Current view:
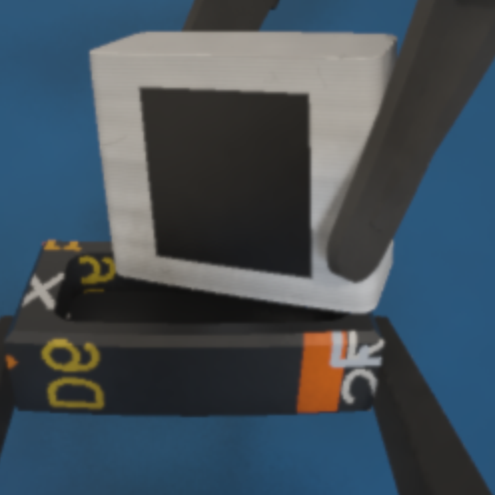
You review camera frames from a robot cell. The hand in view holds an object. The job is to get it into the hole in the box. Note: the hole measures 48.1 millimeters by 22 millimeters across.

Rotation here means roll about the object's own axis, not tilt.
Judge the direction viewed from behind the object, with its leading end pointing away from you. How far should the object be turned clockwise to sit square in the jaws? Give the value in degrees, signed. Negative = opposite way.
28.5
